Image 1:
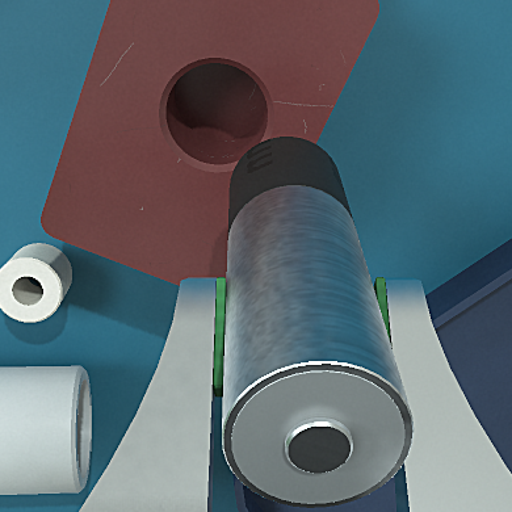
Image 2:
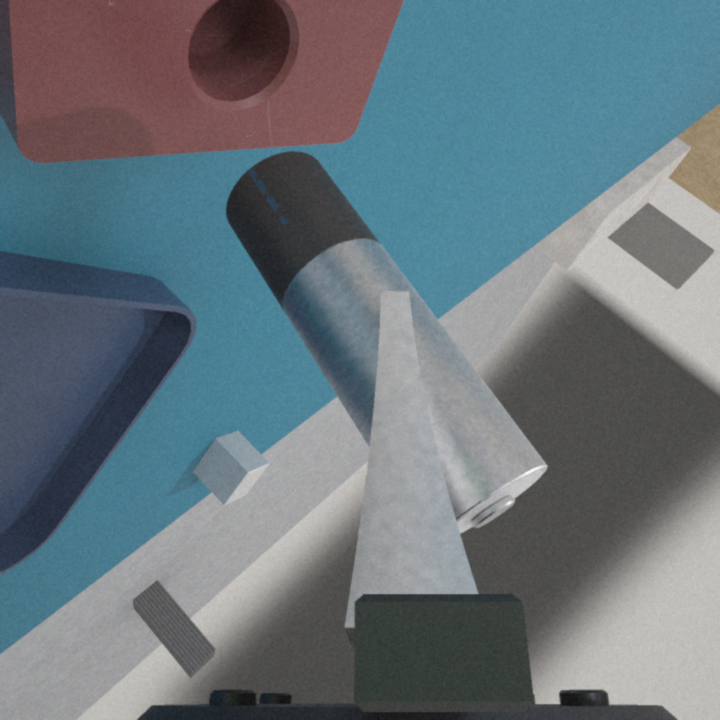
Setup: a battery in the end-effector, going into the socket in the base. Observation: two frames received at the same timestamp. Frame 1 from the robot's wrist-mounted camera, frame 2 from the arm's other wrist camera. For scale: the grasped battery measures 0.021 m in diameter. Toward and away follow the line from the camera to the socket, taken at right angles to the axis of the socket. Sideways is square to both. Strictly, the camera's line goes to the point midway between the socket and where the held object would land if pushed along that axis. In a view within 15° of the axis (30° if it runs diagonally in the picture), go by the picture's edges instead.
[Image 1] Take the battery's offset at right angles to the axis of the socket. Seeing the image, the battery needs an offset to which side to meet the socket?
The left
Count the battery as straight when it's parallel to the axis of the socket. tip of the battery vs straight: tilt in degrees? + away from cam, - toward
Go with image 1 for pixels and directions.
-2°
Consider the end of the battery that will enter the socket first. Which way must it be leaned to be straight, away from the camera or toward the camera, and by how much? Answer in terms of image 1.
Away from the camera, 2°
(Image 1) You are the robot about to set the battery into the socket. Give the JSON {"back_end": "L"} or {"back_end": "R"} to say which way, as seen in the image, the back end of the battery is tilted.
{"back_end": "R"}
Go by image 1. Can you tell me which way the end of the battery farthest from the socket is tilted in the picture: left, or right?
Right
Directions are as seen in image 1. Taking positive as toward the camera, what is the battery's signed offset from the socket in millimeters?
-7 mm
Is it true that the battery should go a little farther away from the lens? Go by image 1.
No
